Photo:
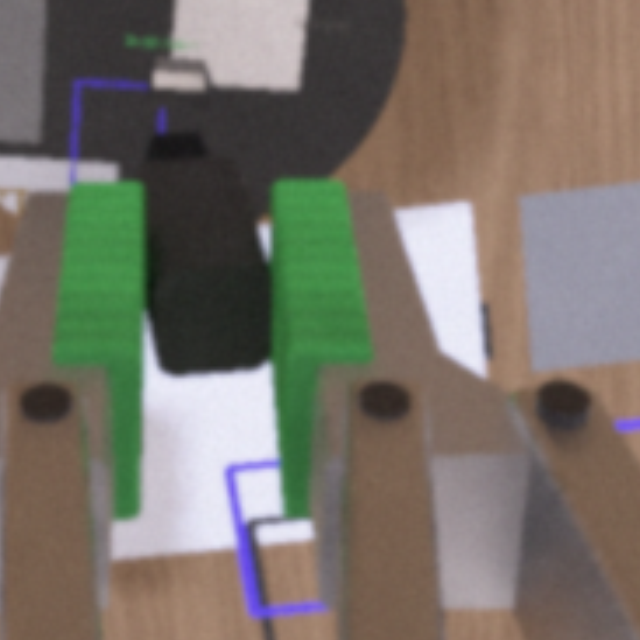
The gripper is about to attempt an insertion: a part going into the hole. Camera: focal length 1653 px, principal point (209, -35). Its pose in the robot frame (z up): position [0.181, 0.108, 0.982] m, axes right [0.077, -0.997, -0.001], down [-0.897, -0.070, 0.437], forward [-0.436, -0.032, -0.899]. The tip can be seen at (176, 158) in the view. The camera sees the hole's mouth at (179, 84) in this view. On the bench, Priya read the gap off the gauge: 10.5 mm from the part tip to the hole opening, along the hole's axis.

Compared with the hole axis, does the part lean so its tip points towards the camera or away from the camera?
away
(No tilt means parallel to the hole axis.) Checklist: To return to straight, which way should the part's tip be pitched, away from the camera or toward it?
The tip should be pitched 5° toward the camera.
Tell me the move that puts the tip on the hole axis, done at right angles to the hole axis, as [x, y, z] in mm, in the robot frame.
[4.3, 0.2, 0.0]
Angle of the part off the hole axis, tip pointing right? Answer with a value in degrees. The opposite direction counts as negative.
-7
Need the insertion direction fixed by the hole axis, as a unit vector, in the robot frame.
[0.00, 0.00, -1.00]
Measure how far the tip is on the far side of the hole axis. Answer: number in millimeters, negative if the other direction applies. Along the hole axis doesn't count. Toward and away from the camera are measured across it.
4.3
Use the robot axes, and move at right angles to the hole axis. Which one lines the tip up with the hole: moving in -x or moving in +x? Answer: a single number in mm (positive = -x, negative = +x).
-4.3
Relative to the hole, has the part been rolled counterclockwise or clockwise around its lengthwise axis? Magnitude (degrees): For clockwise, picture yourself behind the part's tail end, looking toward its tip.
counterclockwise, 4°
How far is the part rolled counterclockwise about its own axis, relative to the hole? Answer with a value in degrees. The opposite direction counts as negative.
4
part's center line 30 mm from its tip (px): (207, 291)
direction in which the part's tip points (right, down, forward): [-0.13, -0.36, 0.92]
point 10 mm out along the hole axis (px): (177, 125)
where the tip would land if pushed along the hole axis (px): (178, 113)
